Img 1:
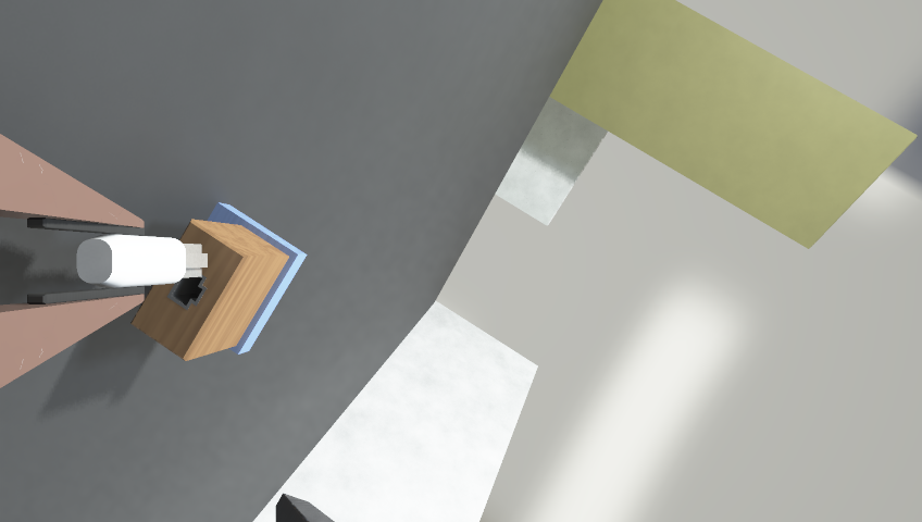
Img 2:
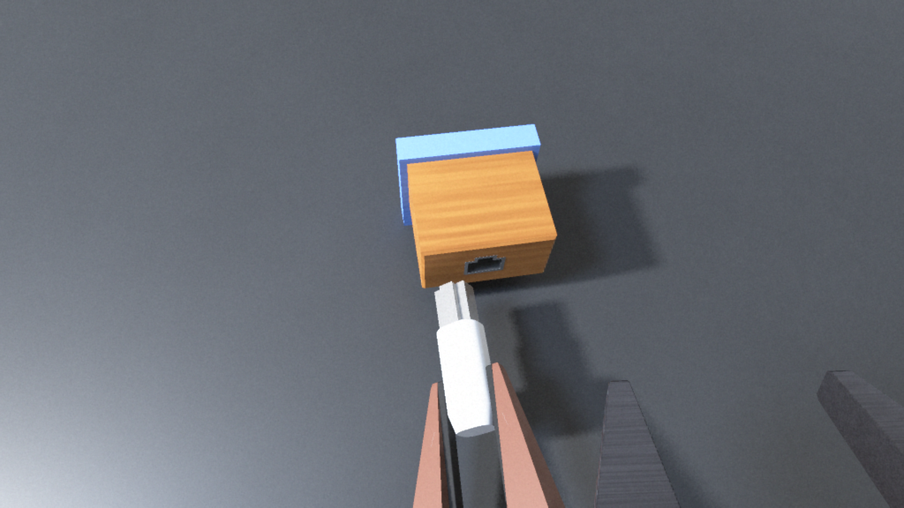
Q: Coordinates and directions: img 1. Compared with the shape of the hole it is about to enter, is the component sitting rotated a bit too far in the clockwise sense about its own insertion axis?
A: No

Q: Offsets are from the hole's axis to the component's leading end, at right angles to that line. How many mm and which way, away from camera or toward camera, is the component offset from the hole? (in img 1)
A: 7.8 mm toward the camera.

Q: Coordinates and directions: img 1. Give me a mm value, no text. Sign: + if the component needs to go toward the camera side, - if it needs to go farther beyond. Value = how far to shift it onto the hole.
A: -7.8

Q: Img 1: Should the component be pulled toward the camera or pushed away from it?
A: pushed

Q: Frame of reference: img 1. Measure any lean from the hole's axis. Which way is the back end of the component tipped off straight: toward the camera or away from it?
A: The back end is tipped toward the camera.

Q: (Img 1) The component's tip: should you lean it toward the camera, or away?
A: toward

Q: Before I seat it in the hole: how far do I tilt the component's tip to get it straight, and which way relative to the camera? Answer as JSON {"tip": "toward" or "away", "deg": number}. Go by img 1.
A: {"tip": "toward", "deg": 3}

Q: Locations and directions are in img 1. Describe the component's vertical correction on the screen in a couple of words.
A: Move it down

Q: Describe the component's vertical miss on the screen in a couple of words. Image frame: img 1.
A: Too far up

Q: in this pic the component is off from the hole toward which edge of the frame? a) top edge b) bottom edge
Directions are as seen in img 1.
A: a
